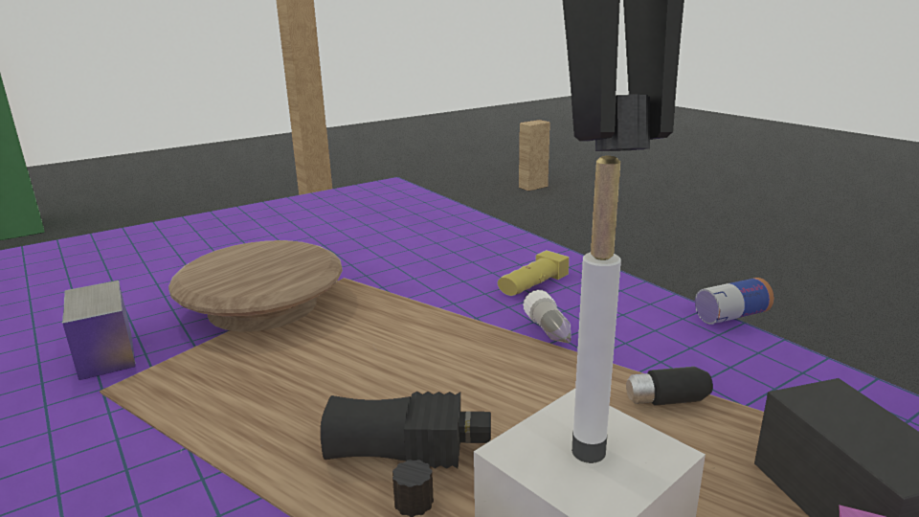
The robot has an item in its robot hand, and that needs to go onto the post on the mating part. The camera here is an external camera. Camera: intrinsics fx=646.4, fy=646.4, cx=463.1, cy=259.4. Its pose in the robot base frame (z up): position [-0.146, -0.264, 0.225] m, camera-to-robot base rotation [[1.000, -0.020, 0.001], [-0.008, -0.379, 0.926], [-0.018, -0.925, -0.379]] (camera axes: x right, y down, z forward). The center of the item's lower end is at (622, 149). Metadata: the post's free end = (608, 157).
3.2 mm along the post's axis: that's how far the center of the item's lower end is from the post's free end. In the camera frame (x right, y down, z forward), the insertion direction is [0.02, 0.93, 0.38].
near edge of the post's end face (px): (608, 159)
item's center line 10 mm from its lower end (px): (622, 120)
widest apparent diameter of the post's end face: 16 px
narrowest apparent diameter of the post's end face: 4 px
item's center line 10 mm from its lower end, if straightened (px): (624, 121)
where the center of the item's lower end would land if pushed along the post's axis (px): (621, 158)
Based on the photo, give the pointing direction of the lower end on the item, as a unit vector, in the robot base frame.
[0.01, -0.27, -0.96]
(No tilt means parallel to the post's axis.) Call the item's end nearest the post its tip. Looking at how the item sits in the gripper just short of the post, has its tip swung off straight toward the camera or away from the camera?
Its tip has swung 15° toward the camera.
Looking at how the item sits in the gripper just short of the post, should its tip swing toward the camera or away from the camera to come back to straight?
Its tip should swing 15° away from the camera.
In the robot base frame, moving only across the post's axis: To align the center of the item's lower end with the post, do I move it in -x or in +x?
-x
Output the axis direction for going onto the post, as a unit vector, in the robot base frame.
[0.00, 0.00, -1.00]
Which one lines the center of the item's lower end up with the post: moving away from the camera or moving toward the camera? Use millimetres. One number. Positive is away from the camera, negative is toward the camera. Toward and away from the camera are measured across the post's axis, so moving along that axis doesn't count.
+1.2
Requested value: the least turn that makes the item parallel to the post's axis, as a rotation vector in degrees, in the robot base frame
[16, 1, 0]
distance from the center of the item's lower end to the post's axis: 4.6 mm
